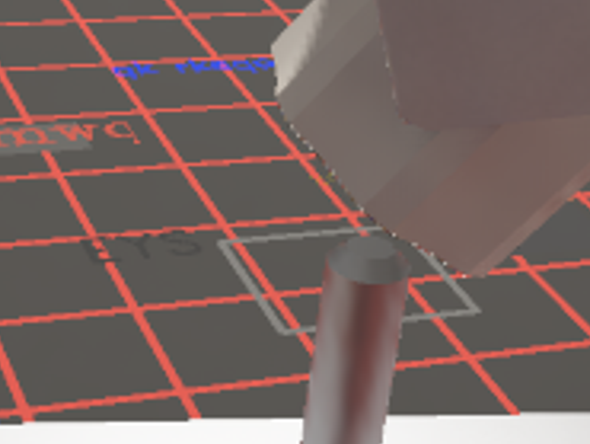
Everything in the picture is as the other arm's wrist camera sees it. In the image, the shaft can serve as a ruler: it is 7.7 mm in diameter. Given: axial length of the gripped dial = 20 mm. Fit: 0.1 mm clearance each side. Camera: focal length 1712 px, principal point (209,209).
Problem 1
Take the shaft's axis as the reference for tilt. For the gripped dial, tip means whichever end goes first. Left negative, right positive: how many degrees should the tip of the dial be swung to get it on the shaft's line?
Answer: 34°

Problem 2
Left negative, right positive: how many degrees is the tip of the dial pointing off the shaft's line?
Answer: -34°

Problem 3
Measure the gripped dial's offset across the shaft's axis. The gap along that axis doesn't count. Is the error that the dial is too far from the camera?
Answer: Yes
